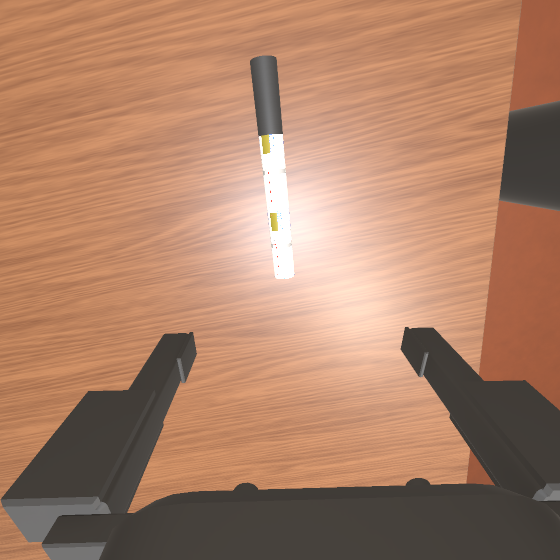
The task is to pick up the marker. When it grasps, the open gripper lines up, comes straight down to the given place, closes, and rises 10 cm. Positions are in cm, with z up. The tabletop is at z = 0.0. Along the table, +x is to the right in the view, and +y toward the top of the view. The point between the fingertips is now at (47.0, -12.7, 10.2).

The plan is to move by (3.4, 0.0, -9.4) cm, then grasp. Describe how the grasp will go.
A finger catches its edge, and pushes it aside.
